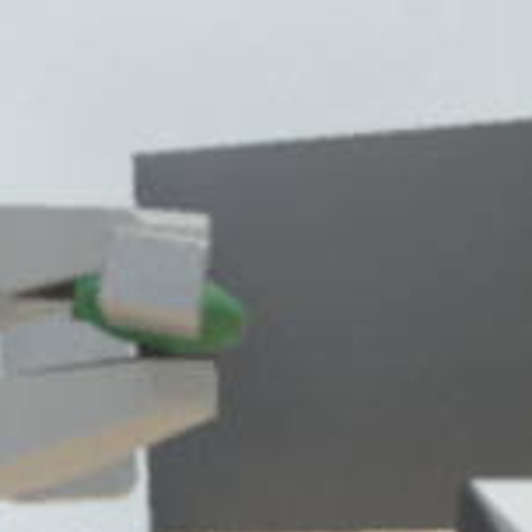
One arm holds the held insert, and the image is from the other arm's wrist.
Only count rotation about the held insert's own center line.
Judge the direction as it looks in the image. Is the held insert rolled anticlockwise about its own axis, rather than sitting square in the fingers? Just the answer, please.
no
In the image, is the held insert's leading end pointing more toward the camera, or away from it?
toward
